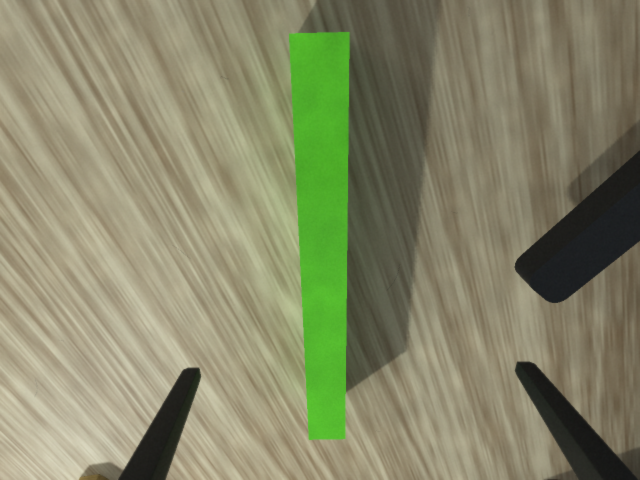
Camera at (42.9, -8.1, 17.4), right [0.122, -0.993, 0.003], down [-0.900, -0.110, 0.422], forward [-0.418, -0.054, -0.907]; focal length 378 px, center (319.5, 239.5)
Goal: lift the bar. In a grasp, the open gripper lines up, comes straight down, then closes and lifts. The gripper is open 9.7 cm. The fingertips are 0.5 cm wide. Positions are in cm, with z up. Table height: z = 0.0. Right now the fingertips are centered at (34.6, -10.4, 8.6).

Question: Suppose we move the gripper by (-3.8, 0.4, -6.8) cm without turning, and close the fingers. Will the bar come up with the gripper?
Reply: Yes

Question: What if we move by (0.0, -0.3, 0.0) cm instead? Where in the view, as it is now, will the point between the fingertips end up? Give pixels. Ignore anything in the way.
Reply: (368, 370)

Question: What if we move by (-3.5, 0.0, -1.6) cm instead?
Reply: (338, 408)

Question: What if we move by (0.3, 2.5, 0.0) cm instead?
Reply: (276, 353)

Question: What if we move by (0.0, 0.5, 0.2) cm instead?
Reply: (342, 373)
